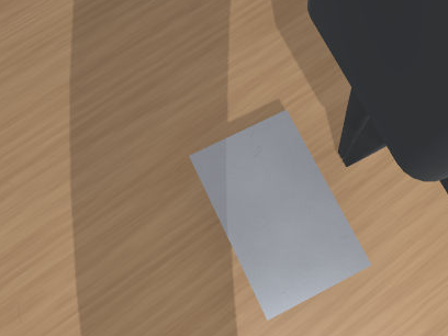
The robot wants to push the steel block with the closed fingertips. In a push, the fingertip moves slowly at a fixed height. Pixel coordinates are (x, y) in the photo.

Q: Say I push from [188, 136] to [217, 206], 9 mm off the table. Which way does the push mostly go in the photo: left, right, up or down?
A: down

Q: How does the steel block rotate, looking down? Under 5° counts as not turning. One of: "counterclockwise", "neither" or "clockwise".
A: counterclockwise
